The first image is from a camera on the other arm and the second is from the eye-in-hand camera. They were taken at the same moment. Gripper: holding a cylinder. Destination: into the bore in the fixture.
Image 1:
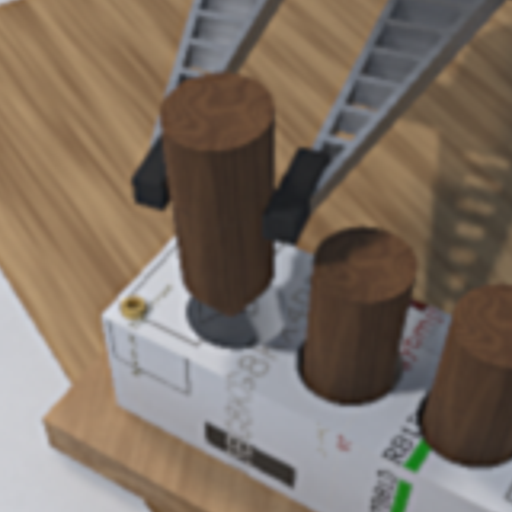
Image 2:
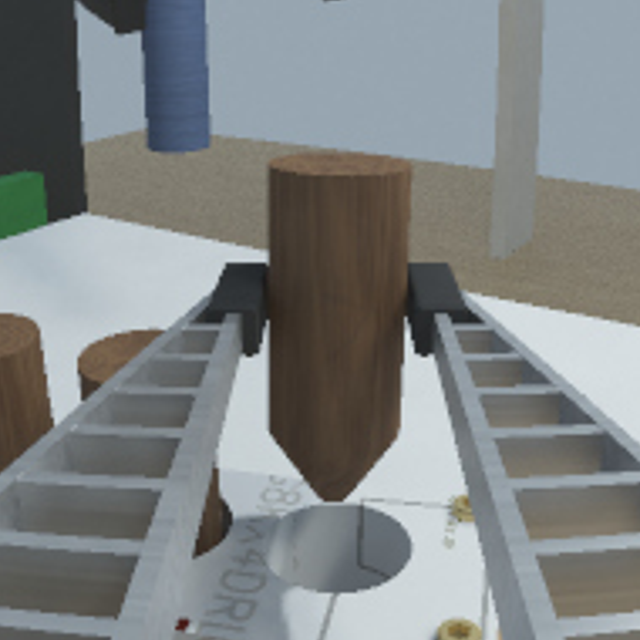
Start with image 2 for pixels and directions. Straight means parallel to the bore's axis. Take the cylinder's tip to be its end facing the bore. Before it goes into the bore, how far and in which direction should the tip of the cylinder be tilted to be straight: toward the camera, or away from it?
3° away from the camera
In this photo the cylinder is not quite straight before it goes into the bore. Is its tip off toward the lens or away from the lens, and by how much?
Toward the lens, 3°
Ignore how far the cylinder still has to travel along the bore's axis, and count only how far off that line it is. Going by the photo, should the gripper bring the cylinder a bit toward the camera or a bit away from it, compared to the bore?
A bit toward the camera, 5.4 mm.
